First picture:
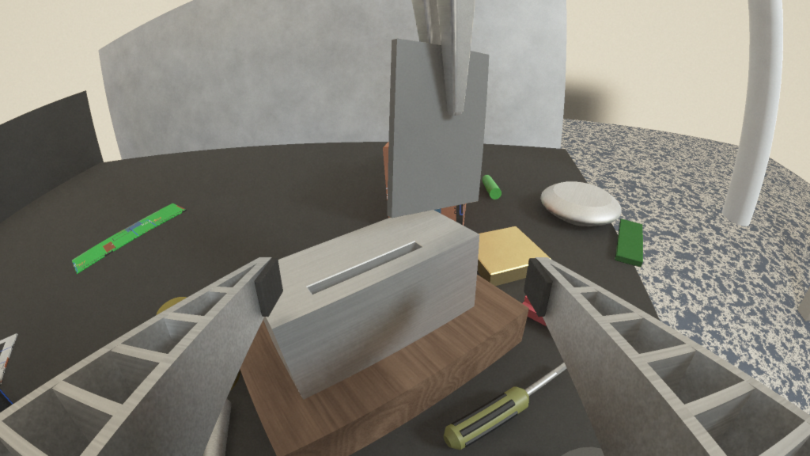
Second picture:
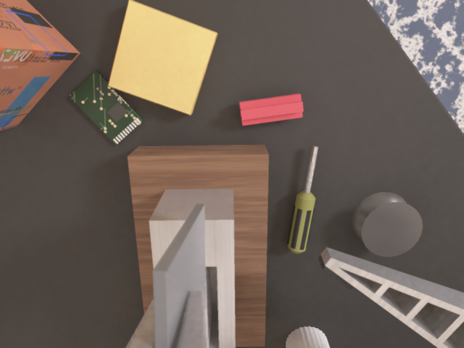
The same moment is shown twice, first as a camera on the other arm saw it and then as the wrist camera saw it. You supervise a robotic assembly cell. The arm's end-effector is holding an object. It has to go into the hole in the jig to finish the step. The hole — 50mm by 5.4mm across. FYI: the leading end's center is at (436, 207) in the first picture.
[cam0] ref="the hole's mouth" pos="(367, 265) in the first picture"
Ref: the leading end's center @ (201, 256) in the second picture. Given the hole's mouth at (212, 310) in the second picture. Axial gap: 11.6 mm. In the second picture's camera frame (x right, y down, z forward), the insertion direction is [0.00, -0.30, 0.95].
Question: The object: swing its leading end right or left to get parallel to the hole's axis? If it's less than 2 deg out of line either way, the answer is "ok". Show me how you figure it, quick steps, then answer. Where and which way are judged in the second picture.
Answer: Leading end at (201, 256)
50 mm back along its center line: (177, 320)
If it were straight, that would be at (187, 342)
The difference has a component of 12.4 px left
At about 3.29 px/mm, that's 12.4 / 3.29 = 3.8 mm
Its tail end leans asin(3.8 / 50) = 4° that way, so its leading end points right
Final answer: Left

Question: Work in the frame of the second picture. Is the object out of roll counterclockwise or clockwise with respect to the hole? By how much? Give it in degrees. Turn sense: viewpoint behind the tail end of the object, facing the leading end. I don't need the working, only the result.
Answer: Clockwise, 1 deg

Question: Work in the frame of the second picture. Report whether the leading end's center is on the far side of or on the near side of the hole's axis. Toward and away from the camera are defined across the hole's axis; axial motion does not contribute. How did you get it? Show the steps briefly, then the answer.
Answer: The second picture: leading end at (201, 256), hole at (212, 310)
The first picture: leading end at (436, 207), hole at (367, 265)
Let g be the gap along the axis, d the offset away from the second picture's camera, and s the offset to the right in the second picture
s ≈ -8.1 mm
In the second picture it looks -21.7 mm out along the axis: 0.63 g + 0.78 d + 0.03 s = -21.7
In the first picture it looks 20.5 mm out along the axis: 0.82 g - 0.18 d - 0.54 s = 20.5
Solving: g = 11.6 mm, d = -36.9 mm
Final answer: Near side

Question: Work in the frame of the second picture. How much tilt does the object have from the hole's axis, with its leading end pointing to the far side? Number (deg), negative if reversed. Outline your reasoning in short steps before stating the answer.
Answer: Leading end at (201, 256)
50 mm back along its center line: (177, 320)
If it were straight, that would be at (187, 342)
The difference has a component of 18.9 px to the near side
At about 2.67 px/mm, that's 18.9 / 2.67 = 7.1 mm
Its tail end leans asin(7.1 / 50) = 8° that way, so its leading end points to the far side
Final answer: 8

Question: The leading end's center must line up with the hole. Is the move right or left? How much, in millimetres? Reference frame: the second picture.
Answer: Right, 8.1 mm

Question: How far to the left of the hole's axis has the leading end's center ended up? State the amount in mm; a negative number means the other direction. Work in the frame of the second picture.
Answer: 8.1
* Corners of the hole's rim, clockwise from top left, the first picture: (307, 286), (414, 241), (422, 246), (312, 294)
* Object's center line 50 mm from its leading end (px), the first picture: (443, 90)
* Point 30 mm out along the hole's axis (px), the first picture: (358, 195)
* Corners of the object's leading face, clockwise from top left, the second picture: (196, 203), (204, 203), (205, 307), (197, 306)
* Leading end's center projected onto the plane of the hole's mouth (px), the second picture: (203, 243)
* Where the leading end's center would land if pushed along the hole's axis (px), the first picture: (436, 231)

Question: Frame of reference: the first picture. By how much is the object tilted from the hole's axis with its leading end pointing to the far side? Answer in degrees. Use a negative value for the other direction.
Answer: -7

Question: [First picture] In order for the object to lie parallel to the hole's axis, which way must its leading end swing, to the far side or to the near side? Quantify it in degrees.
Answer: Far side, 7 deg
